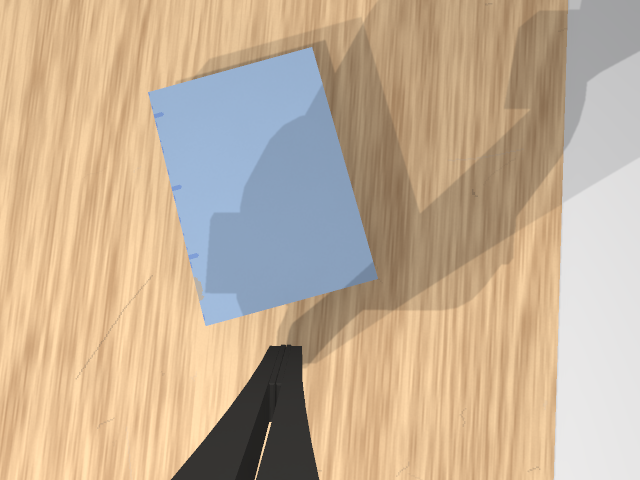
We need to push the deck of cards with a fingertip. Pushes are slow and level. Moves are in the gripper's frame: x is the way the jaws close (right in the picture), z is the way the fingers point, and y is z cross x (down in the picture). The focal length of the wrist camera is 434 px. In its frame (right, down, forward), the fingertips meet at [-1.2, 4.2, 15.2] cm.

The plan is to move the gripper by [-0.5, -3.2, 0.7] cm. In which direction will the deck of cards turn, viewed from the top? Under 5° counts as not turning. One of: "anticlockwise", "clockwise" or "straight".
straight
